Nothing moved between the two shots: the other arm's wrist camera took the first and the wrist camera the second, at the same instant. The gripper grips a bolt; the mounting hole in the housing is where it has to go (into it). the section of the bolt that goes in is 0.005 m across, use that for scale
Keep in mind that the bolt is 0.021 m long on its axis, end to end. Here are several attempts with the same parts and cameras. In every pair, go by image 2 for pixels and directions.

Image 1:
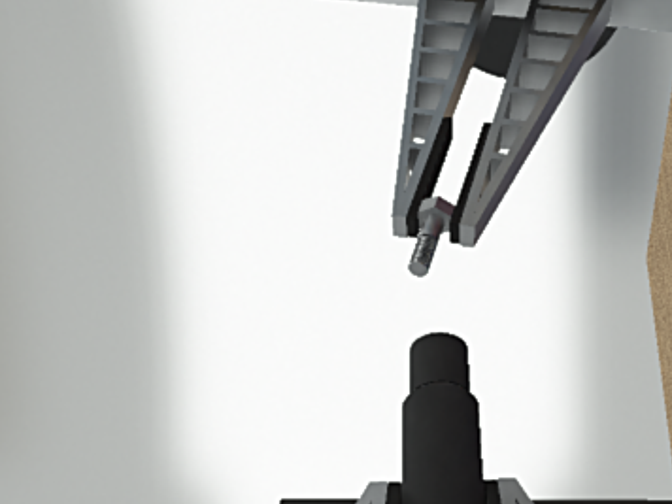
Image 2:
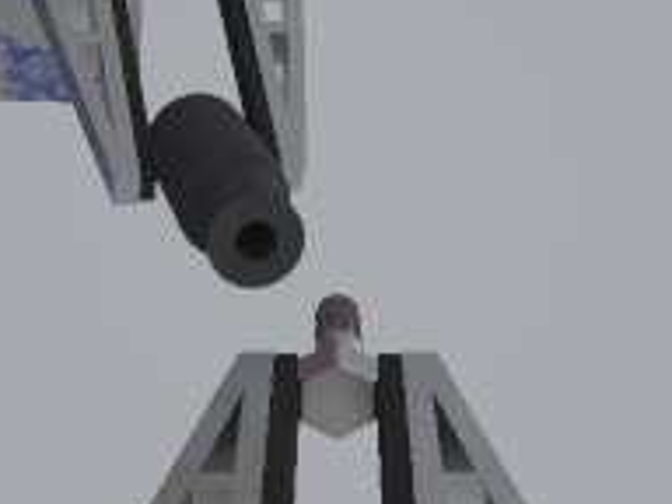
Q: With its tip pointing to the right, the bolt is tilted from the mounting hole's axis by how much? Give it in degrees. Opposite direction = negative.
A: 15
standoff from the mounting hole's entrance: 23.6 mm

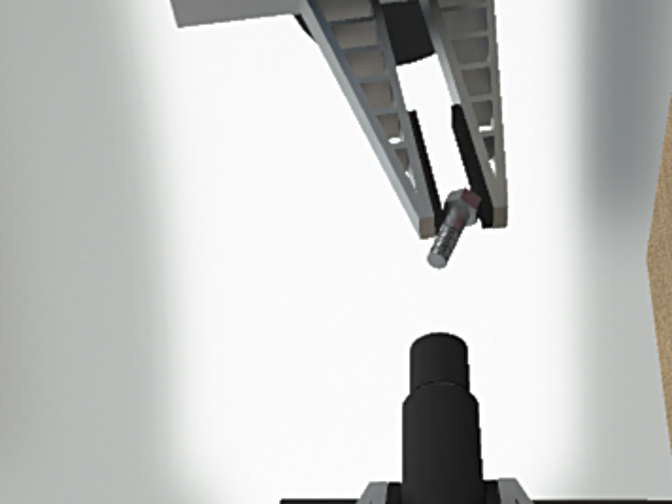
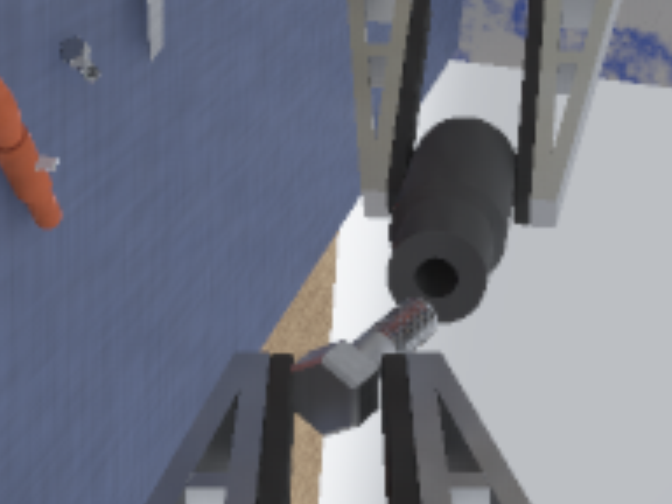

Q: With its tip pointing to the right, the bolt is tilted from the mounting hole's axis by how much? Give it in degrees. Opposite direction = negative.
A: 20

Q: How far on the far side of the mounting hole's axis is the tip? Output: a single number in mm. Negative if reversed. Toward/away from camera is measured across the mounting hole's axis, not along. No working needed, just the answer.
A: -4.2
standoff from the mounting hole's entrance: 21.5 mm

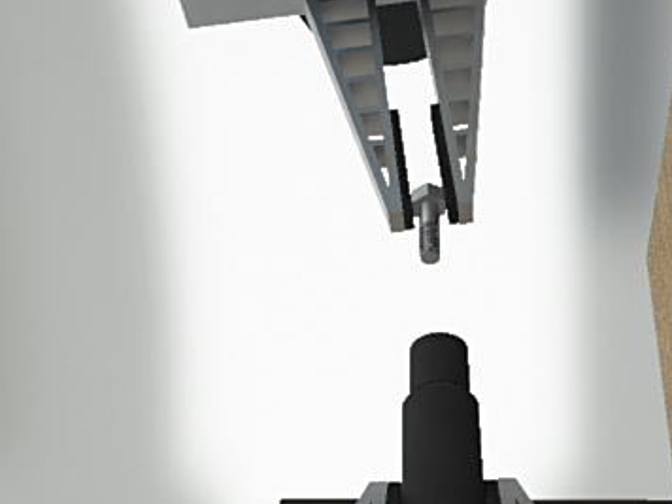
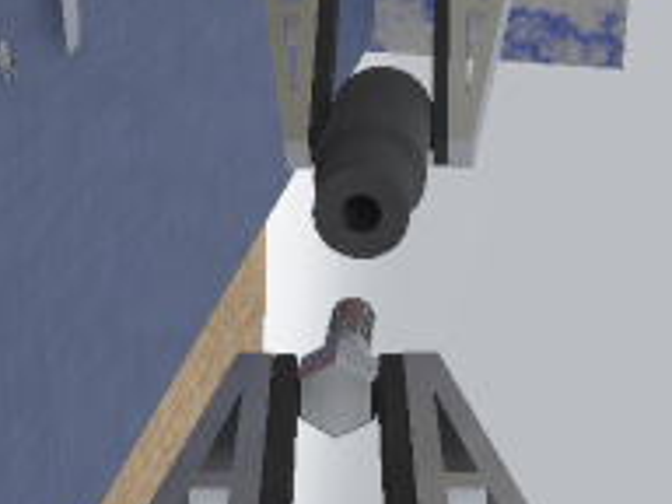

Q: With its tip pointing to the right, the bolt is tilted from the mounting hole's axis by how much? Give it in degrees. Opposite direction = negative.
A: 0

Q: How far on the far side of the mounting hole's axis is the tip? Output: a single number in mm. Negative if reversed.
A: 1.0
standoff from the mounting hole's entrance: 28.3 mm

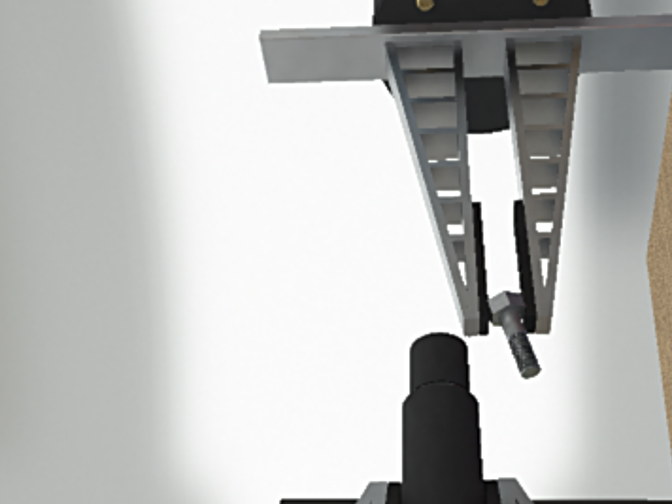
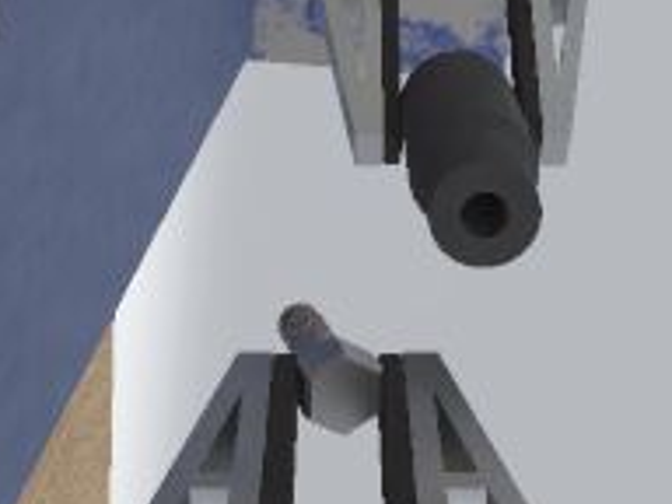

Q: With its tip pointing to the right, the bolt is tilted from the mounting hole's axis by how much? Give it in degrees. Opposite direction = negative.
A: -14

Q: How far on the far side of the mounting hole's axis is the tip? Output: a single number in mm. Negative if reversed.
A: 9.7
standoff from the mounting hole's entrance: 2.5 mm
